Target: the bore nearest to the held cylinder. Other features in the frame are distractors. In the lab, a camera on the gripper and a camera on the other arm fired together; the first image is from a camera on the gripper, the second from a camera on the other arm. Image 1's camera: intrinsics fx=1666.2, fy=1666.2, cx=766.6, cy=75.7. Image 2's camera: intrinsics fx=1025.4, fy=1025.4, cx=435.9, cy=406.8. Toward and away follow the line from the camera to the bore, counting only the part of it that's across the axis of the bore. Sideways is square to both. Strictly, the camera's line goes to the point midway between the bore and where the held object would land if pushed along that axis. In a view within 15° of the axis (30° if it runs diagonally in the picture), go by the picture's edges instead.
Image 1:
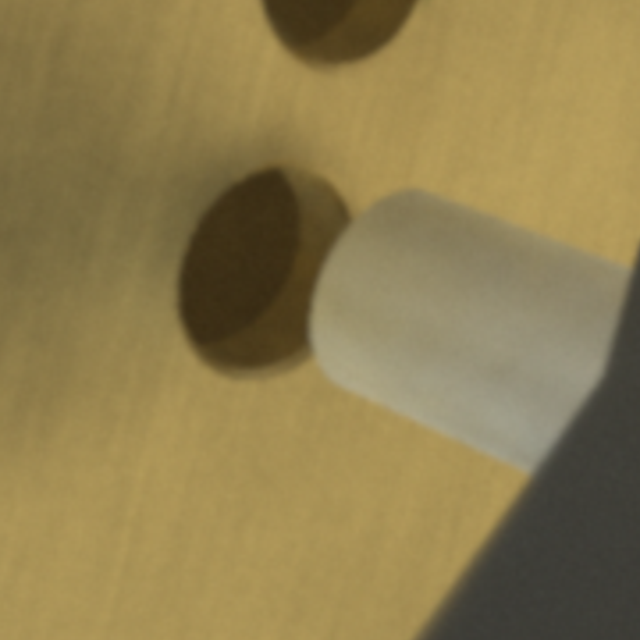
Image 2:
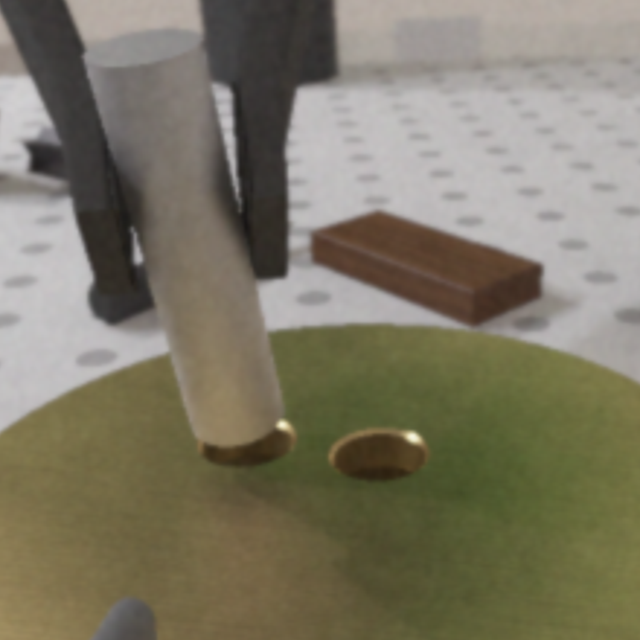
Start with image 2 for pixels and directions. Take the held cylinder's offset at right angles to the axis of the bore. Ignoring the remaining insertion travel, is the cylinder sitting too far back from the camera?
No.

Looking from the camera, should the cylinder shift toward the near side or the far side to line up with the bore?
Far side

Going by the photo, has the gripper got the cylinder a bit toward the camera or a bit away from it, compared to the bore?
A bit toward the camera, 4.5 mm.

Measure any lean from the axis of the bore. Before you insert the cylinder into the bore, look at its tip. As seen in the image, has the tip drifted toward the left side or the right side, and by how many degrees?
The right side, 6 degrees

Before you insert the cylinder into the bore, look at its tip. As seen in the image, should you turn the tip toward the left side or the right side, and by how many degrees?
The left side, 6 degrees

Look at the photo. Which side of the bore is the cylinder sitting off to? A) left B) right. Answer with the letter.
A

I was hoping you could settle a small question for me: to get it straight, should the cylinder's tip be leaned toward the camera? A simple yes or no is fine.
Yes
